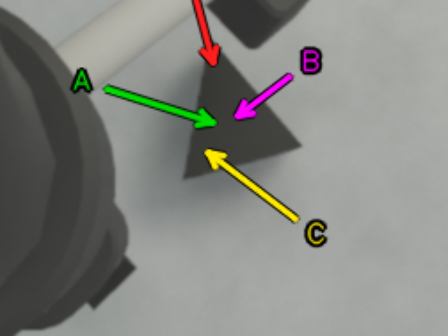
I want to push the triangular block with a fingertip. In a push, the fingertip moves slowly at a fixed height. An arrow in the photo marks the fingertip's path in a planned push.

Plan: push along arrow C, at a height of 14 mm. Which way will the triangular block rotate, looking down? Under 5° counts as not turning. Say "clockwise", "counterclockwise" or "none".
clockwise

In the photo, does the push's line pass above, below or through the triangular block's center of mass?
Below it
